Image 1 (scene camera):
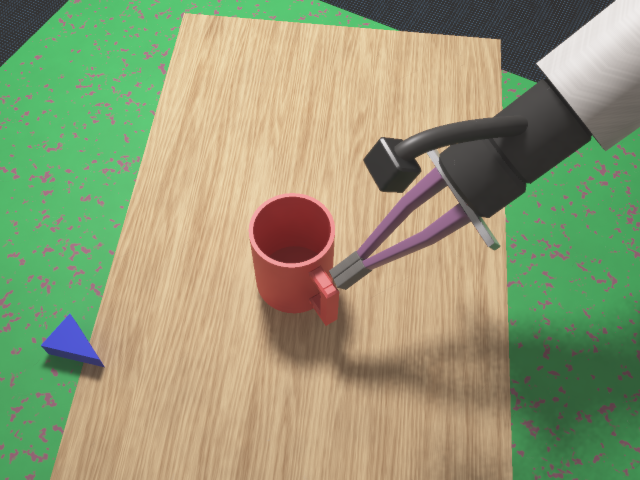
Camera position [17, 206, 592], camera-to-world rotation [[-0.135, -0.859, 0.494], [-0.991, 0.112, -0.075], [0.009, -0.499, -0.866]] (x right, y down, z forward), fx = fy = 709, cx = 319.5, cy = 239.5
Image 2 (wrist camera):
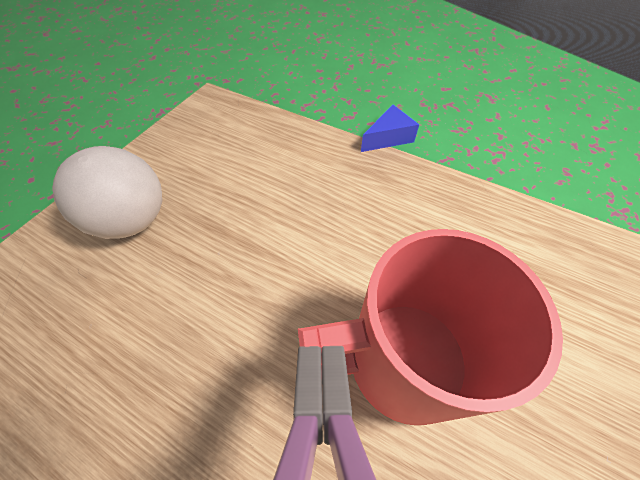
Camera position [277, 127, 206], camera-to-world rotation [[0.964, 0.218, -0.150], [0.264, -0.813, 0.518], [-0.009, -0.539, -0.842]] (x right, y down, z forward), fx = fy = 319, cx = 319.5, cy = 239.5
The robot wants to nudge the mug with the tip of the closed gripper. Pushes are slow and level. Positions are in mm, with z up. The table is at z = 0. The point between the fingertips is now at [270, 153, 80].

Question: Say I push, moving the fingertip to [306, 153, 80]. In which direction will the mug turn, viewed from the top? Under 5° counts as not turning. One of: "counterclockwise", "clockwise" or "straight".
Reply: counterclockwise

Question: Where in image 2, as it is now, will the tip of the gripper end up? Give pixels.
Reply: [418, 387]

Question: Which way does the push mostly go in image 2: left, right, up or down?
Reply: right

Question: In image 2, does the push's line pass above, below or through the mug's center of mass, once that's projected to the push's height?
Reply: Below it

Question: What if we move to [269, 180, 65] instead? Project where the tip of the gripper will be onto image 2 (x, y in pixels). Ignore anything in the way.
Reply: [335, 307]

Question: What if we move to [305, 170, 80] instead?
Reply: [421, 342]

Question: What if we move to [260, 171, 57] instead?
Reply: [312, 326]

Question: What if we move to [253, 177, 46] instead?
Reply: [303, 320]
